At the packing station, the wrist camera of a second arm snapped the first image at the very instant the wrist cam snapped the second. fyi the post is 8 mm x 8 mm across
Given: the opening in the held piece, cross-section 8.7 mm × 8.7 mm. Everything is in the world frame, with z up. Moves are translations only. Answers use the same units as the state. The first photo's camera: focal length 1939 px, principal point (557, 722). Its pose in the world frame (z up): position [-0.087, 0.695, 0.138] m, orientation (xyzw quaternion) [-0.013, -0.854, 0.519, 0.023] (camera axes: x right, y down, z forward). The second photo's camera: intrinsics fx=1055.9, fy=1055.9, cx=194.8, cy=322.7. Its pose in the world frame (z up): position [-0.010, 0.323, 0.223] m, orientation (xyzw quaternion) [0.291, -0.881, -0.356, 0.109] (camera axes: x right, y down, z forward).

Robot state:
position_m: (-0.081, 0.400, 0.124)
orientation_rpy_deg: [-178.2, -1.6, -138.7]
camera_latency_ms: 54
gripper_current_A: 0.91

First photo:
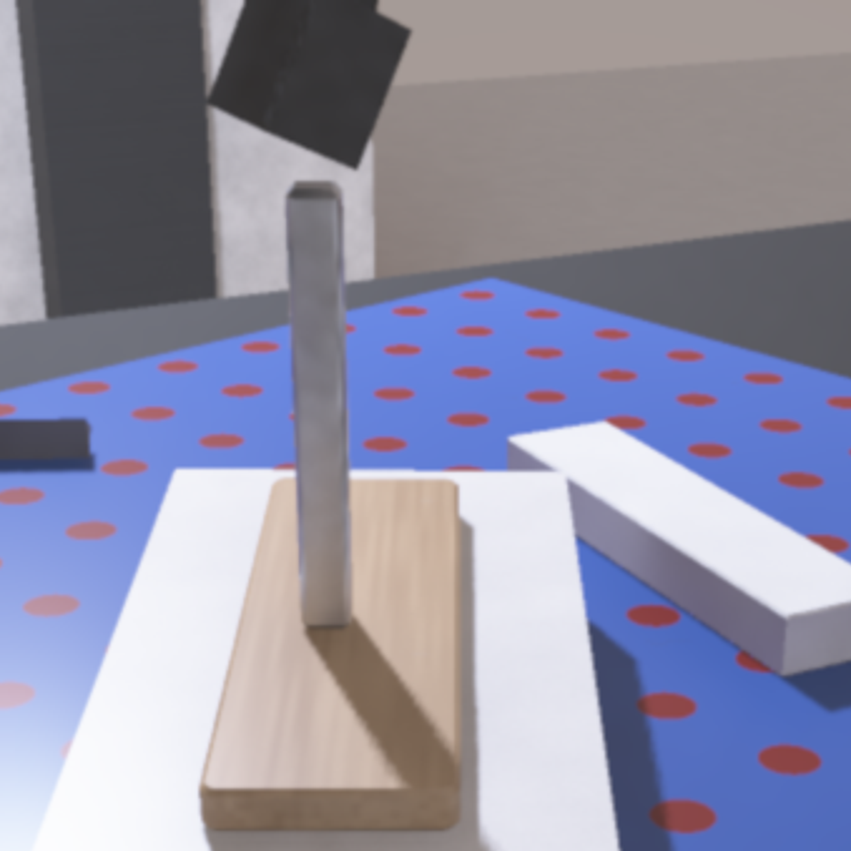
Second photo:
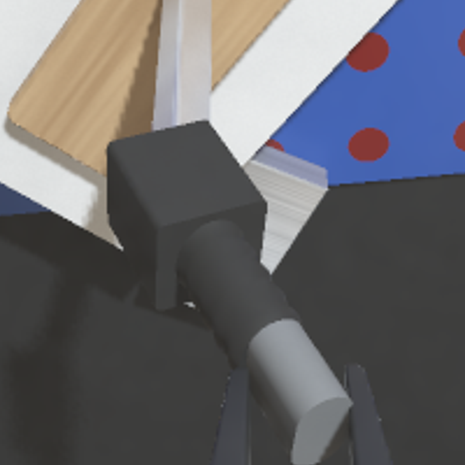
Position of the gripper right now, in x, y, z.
(-0.081, 0.400, 0.124)

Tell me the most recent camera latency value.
54 ms
